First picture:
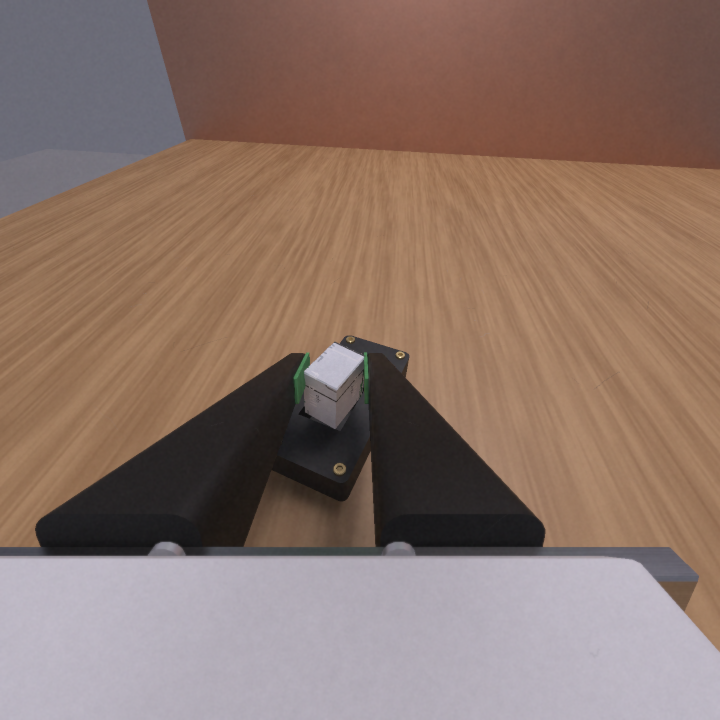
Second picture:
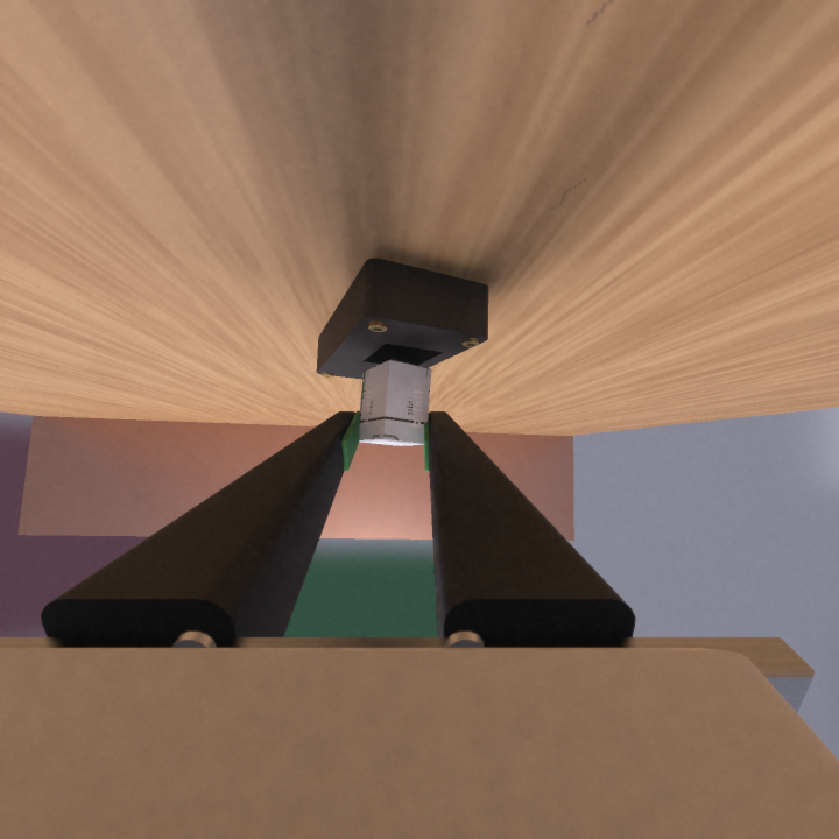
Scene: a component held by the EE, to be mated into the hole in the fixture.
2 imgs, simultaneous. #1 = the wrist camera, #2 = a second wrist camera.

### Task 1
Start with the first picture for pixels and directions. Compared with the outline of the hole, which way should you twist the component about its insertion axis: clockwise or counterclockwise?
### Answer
Twist it counterclockwise.
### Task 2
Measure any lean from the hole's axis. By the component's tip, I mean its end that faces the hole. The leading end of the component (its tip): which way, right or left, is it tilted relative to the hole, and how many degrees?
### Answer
Left, 2°
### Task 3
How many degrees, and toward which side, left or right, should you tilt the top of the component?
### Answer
2 degrees, left
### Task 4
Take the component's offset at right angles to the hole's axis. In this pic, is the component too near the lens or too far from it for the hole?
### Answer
Too near
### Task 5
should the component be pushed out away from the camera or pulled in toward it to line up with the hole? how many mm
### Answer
pushed out away from the camera, 8 mm
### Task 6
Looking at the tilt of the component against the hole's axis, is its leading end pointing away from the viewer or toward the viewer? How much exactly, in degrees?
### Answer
Away, 2°
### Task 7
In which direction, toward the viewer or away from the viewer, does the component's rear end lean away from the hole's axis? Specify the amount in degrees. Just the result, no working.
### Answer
Toward, 2°
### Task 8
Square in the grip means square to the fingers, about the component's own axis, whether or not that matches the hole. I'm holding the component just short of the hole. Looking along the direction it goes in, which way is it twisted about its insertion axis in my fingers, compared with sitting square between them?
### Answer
Clockwise
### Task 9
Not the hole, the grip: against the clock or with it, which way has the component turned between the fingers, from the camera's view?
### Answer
with
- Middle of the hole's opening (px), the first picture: [333, 400]
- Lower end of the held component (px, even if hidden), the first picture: [334, 404]
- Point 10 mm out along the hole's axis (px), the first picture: [332, 388]
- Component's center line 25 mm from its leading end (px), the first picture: [335, 370]
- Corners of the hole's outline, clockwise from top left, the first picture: [326, 374], [365, 388], [340, 431], [298, 414]
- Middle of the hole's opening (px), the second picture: [400, 357]
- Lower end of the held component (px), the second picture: [396, 369]
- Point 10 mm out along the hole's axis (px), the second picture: [400, 380]
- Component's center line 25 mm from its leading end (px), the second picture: [390, 431]
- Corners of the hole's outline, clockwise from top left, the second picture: [362, 361], [385, 343], [444, 352], [413, 368]
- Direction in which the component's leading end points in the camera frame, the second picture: [0.08, -0.99, 0.12]
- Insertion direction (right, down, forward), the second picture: [0.03, -0.99, 0.10]
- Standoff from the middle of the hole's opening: 7 mm
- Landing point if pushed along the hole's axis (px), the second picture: [396, 351]
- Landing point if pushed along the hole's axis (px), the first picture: [334, 413]
